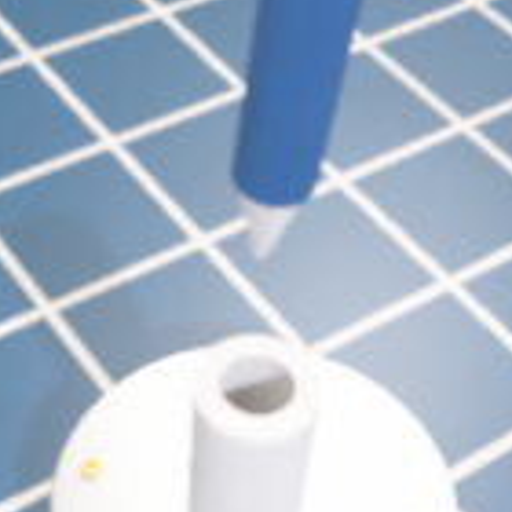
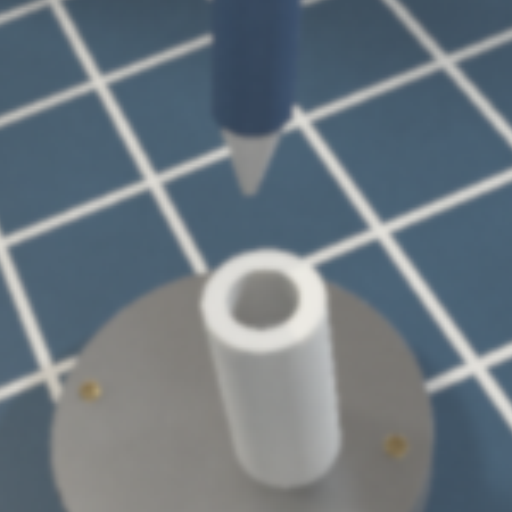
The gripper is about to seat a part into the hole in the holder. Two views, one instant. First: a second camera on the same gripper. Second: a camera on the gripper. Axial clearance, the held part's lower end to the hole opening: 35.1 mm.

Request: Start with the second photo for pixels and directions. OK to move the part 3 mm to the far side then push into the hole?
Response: No. Tilt the part's tail end 7.7° left, pivoting on its tip. Then make that move, and guide it straight in.
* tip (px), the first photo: (259, 253)
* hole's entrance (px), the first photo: (257, 384)
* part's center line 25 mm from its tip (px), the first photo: (280, 146)
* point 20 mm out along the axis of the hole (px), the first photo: (266, 310)
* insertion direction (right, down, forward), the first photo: [-0.06, 0.67, 0.74]
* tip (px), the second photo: (249, 190)
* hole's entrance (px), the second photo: (263, 299)
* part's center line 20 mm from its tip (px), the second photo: (252, 103)
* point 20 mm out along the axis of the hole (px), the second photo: (252, 234)
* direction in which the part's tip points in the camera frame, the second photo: [0.03, 0.66, 0.75]
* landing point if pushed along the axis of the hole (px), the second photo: (268, 309)
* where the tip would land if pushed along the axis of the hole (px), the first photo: (245, 391)
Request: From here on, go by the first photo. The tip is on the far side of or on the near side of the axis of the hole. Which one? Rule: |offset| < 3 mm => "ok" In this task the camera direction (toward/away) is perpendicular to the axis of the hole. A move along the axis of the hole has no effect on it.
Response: ok
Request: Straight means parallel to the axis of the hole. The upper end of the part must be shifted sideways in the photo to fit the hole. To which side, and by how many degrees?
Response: Left, 3.4°
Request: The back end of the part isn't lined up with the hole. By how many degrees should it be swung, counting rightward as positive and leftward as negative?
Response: -3.4°
